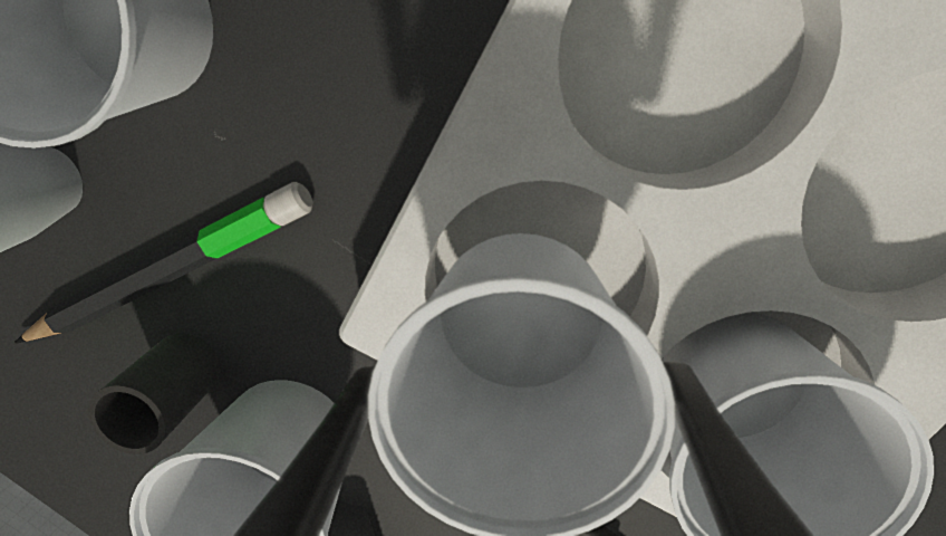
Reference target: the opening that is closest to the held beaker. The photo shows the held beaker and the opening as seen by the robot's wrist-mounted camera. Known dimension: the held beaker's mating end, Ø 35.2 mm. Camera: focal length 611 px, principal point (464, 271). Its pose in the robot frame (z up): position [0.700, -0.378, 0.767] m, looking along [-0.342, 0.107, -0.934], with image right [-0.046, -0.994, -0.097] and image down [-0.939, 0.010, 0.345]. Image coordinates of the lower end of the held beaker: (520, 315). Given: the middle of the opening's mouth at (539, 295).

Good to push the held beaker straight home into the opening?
Yes. It's lined up and straight, so push it straight in.

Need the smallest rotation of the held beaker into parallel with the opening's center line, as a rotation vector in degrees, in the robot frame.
[0, 0, 0]

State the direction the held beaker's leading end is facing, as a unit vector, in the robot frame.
[0.00, 0.00, -1.00]

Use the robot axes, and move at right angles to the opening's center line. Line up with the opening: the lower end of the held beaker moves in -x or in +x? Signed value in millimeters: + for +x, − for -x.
3

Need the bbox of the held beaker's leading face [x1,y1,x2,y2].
[437, 234, 606, 388]

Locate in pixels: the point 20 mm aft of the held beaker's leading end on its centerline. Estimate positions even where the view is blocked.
(519, 361)

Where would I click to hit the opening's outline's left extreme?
(424, 296)

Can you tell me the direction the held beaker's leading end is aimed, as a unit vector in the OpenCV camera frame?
[0.10, -0.34, 0.93]

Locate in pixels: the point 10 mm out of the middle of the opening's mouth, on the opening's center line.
(540, 315)

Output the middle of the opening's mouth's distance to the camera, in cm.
13.0 cm

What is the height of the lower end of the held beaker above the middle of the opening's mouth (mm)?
4

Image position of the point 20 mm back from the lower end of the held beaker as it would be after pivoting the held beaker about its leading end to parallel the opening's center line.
(519, 361)

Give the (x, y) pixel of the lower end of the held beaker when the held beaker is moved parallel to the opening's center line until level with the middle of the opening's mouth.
(520, 307)
